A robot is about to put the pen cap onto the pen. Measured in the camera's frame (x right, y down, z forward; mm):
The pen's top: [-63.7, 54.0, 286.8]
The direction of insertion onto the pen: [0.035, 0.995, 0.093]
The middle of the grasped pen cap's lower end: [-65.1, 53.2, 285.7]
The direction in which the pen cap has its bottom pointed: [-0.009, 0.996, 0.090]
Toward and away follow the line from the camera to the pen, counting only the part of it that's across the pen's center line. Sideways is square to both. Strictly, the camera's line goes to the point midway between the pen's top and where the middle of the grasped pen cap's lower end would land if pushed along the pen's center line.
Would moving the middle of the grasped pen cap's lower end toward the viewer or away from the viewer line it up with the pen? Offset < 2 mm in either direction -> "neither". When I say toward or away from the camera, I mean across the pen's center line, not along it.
neither

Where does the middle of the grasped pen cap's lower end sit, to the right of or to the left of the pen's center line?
left

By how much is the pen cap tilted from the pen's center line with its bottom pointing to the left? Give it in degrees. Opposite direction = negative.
3
